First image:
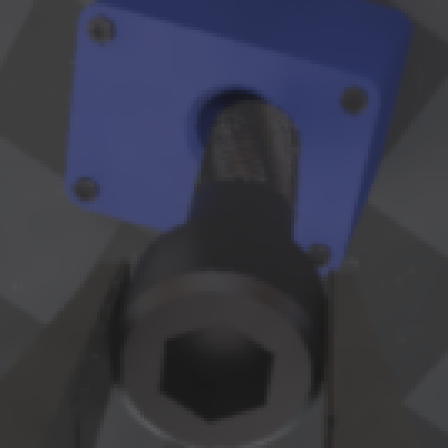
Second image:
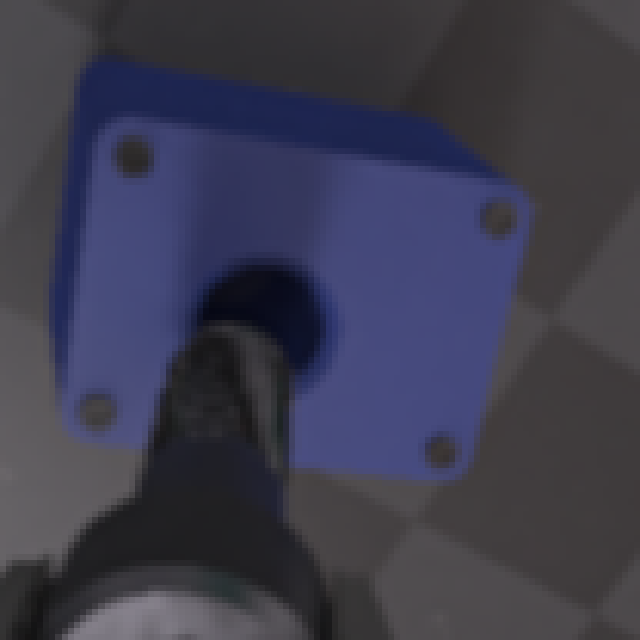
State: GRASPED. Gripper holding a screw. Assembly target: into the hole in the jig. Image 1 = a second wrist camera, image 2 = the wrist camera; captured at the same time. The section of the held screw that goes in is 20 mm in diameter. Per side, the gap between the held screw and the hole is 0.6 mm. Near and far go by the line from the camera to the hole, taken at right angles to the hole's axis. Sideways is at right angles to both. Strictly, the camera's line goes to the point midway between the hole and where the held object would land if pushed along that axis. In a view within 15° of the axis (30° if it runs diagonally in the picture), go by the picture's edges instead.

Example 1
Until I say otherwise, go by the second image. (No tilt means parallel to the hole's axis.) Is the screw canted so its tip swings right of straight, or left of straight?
Right

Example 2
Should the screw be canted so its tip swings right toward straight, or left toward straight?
Left

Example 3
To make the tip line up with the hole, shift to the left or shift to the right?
Right

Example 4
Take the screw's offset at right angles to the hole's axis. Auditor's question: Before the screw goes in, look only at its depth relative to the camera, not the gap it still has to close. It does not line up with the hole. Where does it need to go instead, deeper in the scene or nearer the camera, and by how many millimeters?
Nearer the camera, 1 mm

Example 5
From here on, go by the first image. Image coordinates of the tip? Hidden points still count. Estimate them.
(254, 142)

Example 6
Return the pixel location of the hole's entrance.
(238, 136)

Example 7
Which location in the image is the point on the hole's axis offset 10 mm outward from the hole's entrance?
(225, 154)

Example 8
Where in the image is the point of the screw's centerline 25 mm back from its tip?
(246, 190)

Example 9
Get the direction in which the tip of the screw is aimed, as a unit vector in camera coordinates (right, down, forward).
[-0.04, -0.48, 0.88]

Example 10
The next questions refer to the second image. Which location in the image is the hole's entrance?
(262, 333)

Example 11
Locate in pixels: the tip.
(229, 385)

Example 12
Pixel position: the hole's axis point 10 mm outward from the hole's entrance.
(273, 354)

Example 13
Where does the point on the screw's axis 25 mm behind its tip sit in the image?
(218, 453)

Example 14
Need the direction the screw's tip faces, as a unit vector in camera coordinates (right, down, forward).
[-0.04, -0.48, 0.88]

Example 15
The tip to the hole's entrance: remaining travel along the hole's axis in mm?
11 mm

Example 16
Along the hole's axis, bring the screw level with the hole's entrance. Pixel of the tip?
(219, 359)

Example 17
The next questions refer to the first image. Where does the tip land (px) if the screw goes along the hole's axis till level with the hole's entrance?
(267, 122)
